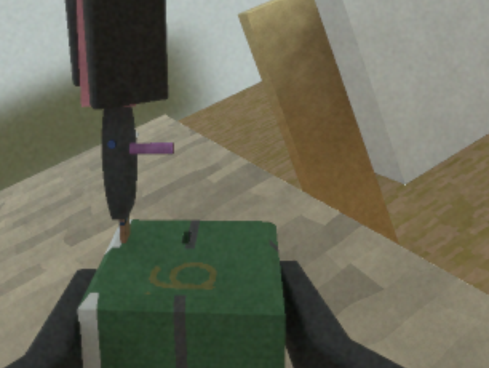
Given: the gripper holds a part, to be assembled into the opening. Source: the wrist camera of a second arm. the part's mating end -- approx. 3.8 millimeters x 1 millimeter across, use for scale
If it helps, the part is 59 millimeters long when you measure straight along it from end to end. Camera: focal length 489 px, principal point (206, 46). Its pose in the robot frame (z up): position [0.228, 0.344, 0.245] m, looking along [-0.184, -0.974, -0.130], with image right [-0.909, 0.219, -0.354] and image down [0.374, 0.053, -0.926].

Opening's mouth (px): (186, 237)
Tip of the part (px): (125, 238)
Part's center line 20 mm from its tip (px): (119, 136)
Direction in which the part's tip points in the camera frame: [0.04, 0.99, 0.13]
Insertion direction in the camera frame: [0.03, 0.99, 0.17]
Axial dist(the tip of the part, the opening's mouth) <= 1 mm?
Yes
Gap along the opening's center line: 0.2 mm
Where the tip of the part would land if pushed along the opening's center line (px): (125, 239)
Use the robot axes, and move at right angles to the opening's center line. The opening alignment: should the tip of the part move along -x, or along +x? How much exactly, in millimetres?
-x, 10.7 mm
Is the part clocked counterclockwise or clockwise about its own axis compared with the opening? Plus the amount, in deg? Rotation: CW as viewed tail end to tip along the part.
Can't tell exactly from this view: probably between 15 degrees clockwise and 19 degrees counterclockwise. A closer look or another angle would help.
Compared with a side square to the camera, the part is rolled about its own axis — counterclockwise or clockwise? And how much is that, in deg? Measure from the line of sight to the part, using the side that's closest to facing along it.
Hard to tell from this view: probably between 40 degrees clockwise and 6 degrees clockwise. A closer look or another angle would help.
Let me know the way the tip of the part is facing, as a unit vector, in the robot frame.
[0.31, -0.07, -0.95]
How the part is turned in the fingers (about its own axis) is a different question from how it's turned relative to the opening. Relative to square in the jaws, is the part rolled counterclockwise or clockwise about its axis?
Clockwise
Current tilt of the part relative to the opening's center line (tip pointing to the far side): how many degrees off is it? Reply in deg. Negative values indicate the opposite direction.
-2
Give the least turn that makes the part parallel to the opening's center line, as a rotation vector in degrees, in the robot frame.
[-2, 0, -1]
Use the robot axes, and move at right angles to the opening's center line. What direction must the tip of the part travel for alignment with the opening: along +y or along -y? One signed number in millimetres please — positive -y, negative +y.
-2.6
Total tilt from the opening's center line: 2 degrees
